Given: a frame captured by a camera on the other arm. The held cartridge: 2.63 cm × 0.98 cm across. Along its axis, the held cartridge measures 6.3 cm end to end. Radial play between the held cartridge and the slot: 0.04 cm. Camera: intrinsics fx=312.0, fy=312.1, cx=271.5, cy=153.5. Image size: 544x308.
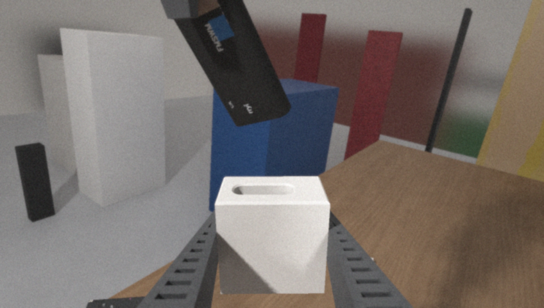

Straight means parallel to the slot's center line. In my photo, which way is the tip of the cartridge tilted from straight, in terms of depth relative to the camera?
Away from the camera
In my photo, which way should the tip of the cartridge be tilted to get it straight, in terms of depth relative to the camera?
Toward the camera
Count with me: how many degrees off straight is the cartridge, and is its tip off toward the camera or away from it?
14.0 degrees, away from the camera.
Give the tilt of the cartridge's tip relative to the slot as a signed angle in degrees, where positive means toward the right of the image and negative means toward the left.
+24.9°
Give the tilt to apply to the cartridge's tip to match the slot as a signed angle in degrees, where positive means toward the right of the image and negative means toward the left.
-24.9°
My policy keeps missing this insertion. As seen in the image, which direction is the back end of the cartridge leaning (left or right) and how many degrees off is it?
Left, 24.9 degrees
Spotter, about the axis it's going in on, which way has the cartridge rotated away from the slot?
Clockwise
